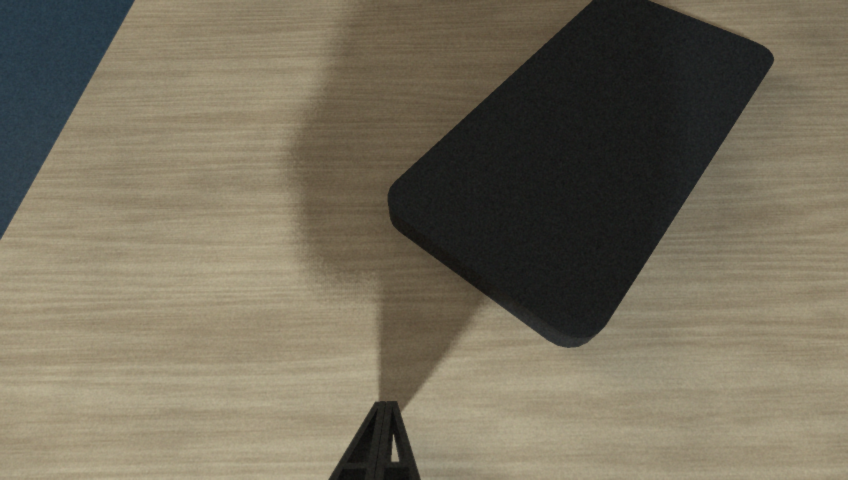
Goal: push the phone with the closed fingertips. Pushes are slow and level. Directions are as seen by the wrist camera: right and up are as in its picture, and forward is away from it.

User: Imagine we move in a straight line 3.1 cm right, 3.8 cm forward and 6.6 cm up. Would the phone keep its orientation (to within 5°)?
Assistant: No

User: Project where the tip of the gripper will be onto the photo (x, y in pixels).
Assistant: (484, 183)

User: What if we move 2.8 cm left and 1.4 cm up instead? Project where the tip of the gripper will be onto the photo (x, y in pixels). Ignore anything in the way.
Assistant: (280, 359)
